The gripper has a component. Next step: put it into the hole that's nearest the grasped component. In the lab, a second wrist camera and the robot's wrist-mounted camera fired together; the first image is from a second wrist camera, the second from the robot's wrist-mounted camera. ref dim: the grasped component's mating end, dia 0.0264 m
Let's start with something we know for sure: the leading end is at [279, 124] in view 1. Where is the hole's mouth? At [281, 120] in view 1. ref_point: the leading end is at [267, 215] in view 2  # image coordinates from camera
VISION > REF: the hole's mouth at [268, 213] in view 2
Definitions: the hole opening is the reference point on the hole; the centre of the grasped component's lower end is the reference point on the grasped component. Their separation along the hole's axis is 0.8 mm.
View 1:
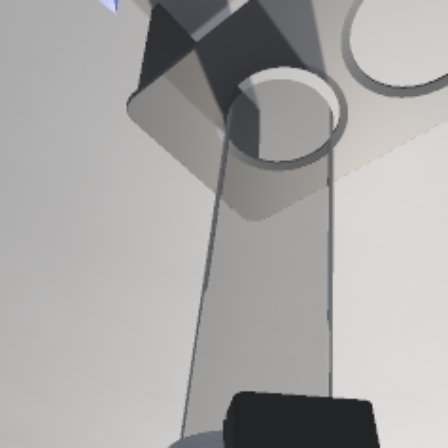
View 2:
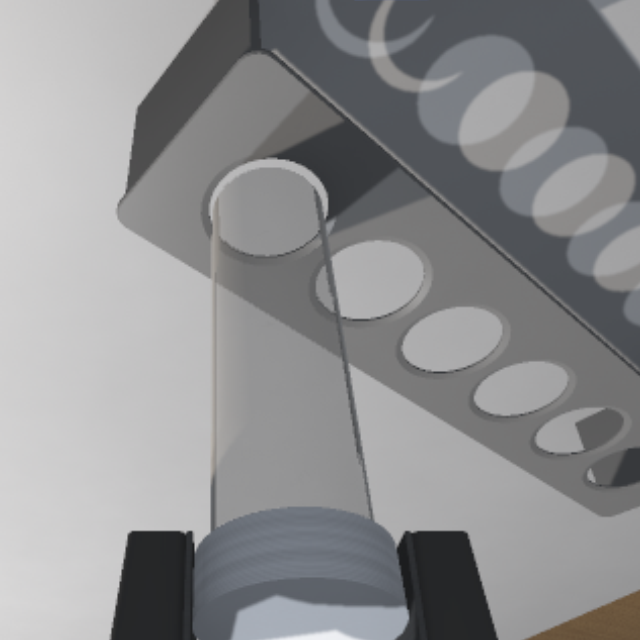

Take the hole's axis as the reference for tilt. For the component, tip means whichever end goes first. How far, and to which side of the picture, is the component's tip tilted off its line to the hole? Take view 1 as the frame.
3° to the right
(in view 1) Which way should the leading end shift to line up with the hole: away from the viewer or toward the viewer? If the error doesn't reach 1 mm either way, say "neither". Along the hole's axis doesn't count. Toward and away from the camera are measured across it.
neither
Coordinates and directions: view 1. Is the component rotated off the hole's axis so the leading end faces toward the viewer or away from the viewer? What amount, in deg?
away, 1°
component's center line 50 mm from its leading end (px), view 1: [267, 279]
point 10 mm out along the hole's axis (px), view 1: [281, 148]
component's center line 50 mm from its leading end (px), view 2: [279, 365]
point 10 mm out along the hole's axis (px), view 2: [270, 240]
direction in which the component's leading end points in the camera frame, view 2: [-0.01, -0.78, 0.63]
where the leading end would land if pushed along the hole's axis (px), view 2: [267, 212]
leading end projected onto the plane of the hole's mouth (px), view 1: [279, 121]
